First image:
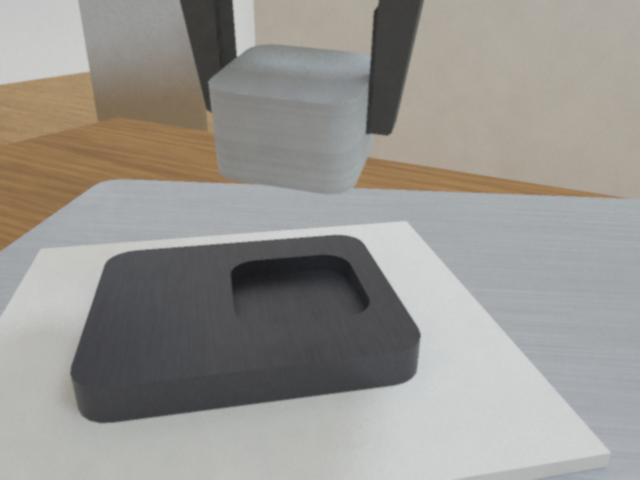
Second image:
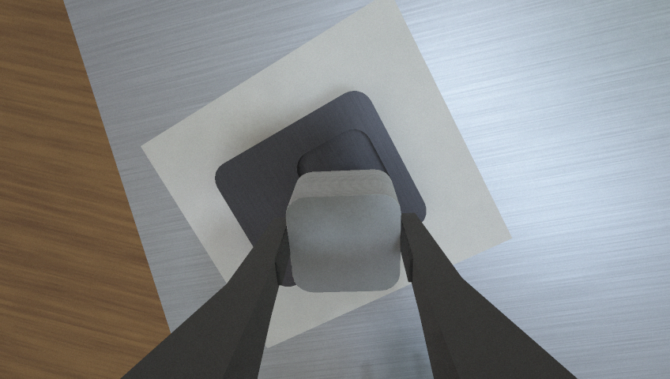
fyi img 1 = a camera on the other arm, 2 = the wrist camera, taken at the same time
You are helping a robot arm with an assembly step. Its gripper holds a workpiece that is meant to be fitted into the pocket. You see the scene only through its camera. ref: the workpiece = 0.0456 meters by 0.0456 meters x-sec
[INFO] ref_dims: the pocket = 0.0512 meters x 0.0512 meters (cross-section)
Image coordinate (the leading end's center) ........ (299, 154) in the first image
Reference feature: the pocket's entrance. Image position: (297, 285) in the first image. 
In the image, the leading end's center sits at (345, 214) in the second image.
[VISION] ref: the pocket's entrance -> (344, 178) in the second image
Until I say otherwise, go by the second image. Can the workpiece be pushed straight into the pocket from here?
Not yet. Tilt the workpiece's back end 4° to the left and 11° toward the top of the picture, pivoting on its leading end. Roll it 27° anticlockwise, as seen from its back end. Move the workpiece 4 mm to the left and 8 mm toward the top of the picture. Then push it straight in.
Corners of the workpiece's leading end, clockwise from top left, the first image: (259, 119), (377, 134), (349, 198), (209, 177)
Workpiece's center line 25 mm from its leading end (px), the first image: (298, 82)
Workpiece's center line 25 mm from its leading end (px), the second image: (344, 241)
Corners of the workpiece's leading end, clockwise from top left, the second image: (293, 172), (392, 168), (392, 253), (302, 256)
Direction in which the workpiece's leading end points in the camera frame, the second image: [0.03, -0.38, 0.92]
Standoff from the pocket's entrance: 56 mm
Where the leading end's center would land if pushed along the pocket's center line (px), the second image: (351, 191)
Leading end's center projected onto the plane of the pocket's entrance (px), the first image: (300, 297)
